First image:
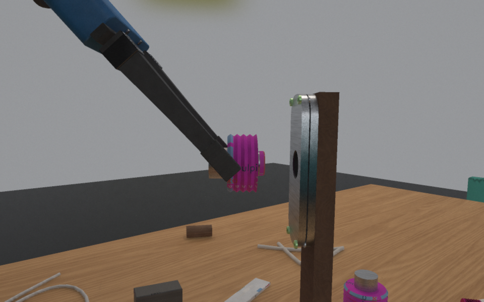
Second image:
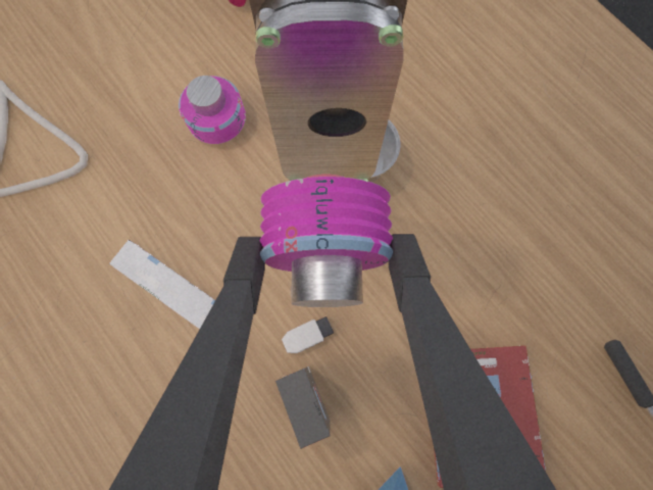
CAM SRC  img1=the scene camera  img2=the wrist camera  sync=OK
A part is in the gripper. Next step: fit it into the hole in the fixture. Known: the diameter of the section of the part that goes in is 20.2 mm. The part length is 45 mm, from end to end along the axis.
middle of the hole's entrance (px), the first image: x=295, y=164
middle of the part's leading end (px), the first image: x=264, y=163
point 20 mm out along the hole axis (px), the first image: x=270, y=164
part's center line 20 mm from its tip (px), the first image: x=239, y=163
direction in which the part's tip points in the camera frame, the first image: [1.00, 0.01, 0.04]
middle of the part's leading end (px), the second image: x=325, y=183
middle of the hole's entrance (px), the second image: x=337, y=123
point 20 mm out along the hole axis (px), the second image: x=338, y=171
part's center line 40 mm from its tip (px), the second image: x=327, y=290
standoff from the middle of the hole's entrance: 25 mm
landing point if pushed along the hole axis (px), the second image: x=324, y=123
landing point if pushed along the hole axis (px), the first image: x=294, y=163

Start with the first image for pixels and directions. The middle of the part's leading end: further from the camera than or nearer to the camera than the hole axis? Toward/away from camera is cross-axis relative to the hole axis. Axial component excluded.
further

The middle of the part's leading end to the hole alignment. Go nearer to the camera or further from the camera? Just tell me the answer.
nearer
